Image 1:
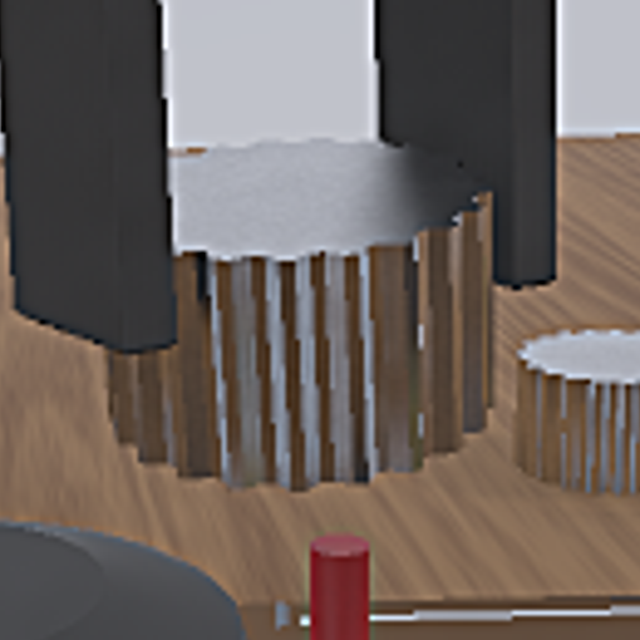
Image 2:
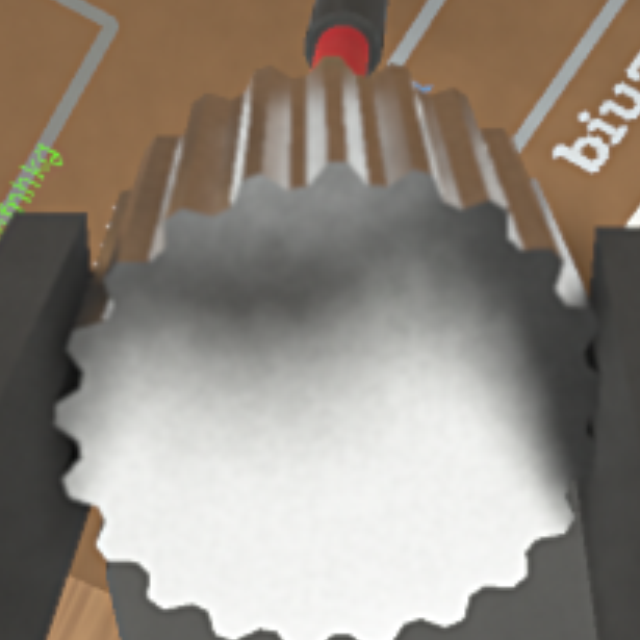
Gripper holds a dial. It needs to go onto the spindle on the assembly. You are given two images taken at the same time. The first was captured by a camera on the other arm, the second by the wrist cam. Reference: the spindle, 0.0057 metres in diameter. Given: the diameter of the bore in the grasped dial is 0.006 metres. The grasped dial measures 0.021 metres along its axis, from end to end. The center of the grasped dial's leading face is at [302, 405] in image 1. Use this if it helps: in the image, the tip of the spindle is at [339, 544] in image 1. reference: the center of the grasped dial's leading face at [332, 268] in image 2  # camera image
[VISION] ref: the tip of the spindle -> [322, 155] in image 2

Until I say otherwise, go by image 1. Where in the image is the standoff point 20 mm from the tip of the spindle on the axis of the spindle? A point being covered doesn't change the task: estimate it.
[340, 340]

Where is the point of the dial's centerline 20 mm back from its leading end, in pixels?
[291, 202]

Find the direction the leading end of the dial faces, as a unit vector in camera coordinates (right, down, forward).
[0.05, 0.93, 0.37]

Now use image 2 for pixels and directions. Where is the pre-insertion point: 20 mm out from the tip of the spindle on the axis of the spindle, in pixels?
[299, 276]

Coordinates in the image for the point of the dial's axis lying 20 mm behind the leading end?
[339, 412]

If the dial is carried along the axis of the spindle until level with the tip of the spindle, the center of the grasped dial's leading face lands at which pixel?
[344, 189]

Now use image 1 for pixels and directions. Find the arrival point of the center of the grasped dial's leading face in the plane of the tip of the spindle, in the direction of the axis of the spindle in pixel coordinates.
[303, 537]

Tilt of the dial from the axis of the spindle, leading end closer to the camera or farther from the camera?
Farther

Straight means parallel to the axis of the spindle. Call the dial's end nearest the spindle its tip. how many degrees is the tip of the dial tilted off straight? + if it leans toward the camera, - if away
-7°

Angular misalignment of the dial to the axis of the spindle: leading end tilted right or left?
Right

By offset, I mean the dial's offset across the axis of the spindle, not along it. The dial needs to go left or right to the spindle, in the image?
Right

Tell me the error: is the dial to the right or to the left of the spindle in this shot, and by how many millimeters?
To the left, 3.5 millimeters

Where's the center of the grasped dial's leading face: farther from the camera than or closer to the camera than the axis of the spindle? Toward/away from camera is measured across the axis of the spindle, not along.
Farther

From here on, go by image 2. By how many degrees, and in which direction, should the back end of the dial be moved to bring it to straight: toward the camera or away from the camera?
5°, away from the camera

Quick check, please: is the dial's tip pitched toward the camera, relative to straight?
No
